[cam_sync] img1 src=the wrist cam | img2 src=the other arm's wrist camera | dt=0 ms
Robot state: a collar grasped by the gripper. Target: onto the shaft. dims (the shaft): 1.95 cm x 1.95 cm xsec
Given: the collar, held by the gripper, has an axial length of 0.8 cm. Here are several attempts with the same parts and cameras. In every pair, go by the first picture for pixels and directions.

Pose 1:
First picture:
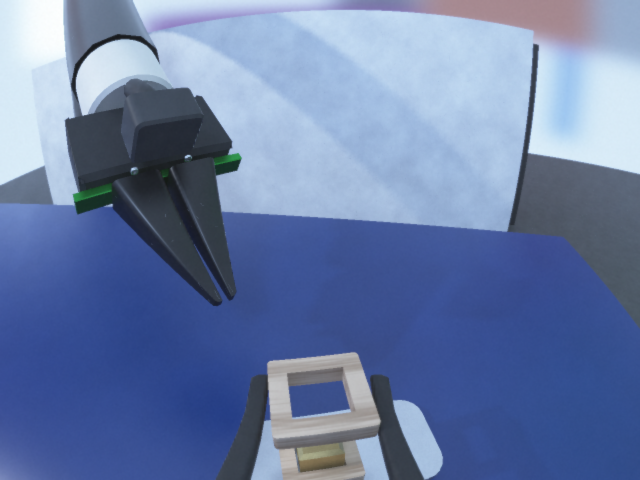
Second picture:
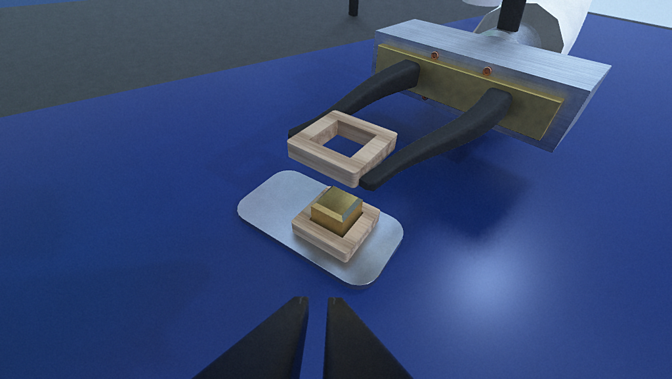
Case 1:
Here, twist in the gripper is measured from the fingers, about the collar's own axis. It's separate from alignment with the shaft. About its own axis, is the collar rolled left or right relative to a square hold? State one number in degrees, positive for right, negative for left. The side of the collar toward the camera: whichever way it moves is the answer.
9
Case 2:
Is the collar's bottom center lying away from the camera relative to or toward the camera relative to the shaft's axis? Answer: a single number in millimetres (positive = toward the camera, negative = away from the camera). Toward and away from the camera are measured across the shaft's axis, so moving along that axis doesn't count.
2.9
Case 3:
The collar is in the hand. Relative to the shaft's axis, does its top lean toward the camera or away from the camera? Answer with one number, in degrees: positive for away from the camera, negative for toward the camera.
0
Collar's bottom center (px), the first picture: [319, 404]
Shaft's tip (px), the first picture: [318, 436]
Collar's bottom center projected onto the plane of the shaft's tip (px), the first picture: [319, 442]

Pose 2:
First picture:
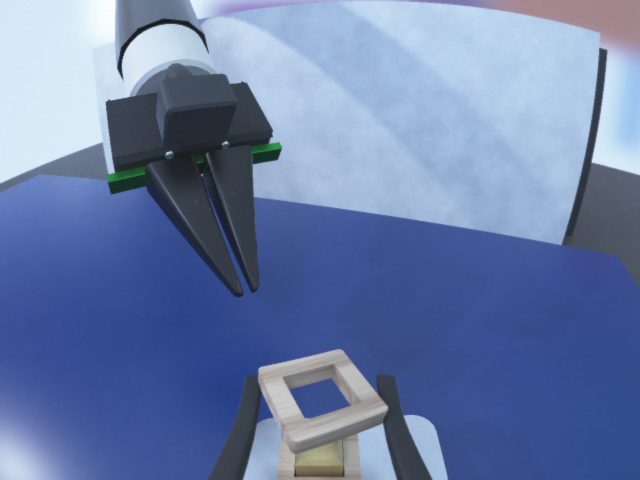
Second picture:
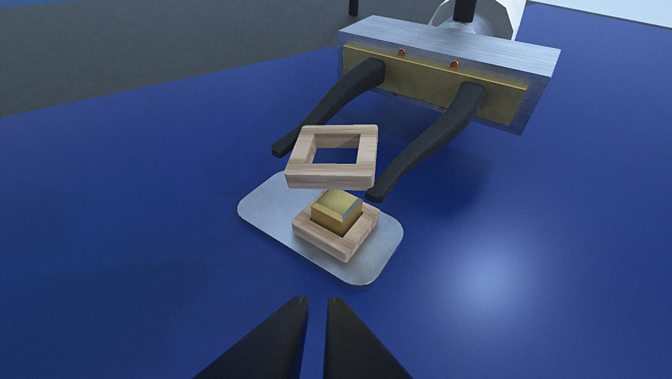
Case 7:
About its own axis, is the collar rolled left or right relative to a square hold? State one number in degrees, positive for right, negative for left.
26
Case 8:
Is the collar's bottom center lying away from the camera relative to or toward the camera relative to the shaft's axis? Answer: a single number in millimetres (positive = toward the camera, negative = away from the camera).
-2.9
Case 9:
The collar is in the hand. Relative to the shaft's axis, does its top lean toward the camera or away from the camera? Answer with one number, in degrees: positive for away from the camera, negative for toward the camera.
5
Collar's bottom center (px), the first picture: [318, 403]
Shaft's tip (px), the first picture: [319, 443]
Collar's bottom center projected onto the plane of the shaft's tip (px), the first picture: [318, 438]

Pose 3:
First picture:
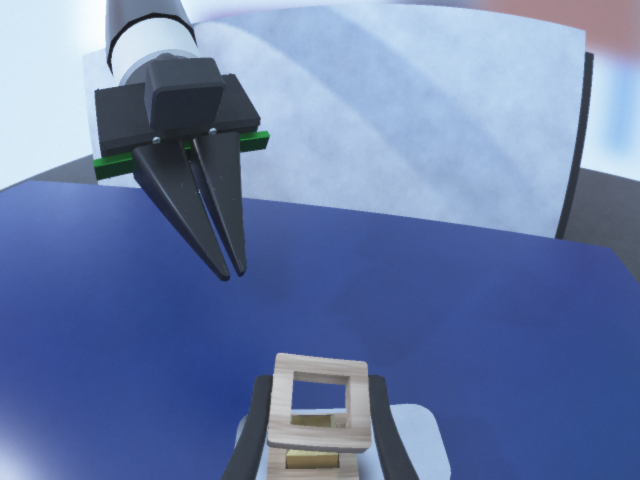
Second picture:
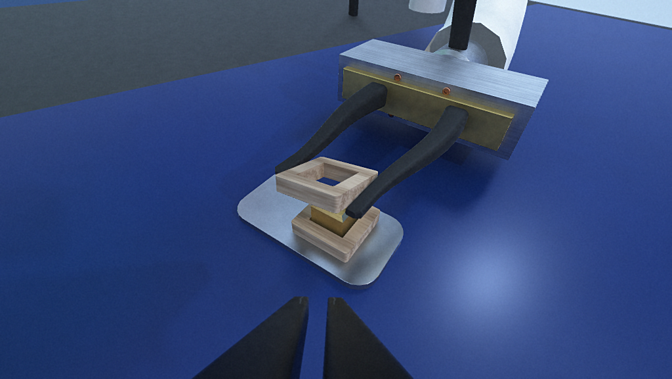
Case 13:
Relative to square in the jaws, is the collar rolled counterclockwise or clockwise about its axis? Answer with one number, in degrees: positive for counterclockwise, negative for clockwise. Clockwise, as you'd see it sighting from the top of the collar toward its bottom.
-1
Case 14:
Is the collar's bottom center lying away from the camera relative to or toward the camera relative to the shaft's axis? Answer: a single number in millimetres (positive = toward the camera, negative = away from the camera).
-4.8
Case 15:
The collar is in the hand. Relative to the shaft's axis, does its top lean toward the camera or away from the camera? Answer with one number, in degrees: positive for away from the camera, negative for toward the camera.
-15
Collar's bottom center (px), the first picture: [318, 407]
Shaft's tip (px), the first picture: [311, 431]
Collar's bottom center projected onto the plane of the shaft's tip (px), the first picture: [318, 421]
